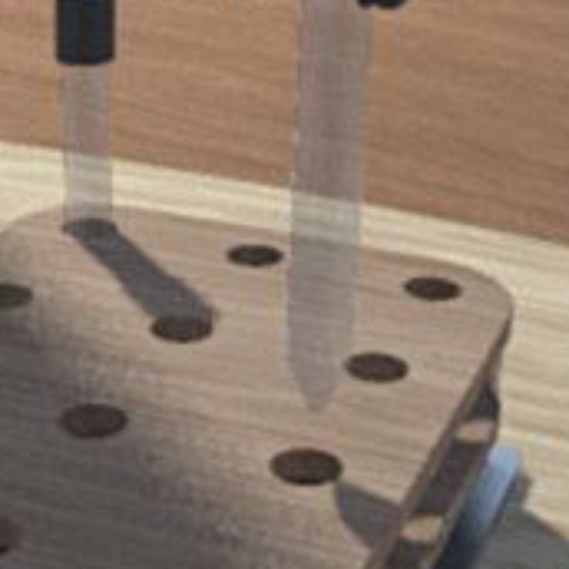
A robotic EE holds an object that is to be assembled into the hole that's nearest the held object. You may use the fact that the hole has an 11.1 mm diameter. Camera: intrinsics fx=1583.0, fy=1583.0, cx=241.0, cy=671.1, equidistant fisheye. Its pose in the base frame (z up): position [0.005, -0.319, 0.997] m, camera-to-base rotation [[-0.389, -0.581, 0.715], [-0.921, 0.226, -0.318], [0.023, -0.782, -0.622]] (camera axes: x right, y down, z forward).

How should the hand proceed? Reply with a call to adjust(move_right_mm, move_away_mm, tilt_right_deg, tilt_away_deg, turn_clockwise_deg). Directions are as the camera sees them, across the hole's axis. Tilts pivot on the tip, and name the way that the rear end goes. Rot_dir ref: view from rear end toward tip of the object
adjust(-0.9, -2.8, 0, 0, 0)
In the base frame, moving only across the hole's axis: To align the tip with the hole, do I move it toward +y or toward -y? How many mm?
+y, 2.1 mm
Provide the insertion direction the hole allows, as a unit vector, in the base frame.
[0.00, 0.00, -1.00]
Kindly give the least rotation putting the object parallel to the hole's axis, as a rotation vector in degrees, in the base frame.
[0, 0, 0]
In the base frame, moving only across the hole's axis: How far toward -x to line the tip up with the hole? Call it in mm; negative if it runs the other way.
2.1
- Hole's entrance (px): (306, 466)
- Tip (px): (315, 408)
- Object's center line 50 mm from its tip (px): (333, 78)
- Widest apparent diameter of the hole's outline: 75 px
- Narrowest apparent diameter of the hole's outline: 38 px
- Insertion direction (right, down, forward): [-0.02, 0.78, 0.62]
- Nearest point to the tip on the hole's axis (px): (309, 417)
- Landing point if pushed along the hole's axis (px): (313, 457)
